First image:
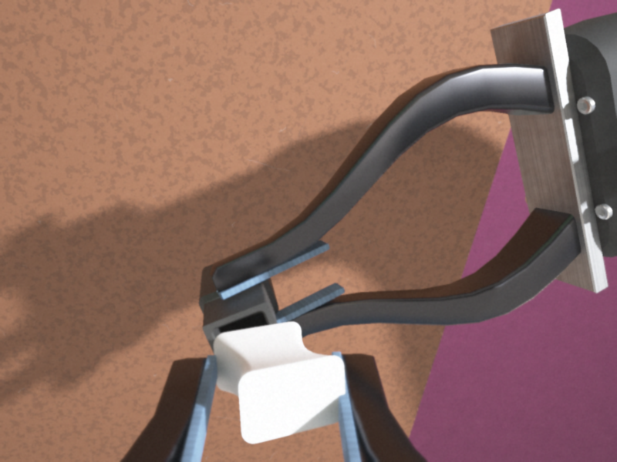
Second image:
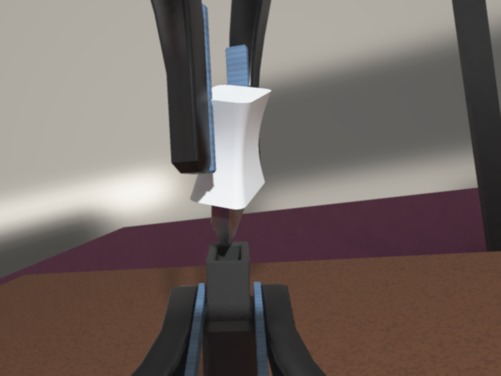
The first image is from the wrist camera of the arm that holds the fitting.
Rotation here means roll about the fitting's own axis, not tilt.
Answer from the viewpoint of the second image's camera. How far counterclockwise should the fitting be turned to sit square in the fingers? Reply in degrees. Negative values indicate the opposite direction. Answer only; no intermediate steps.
-2
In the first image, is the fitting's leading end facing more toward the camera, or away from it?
away
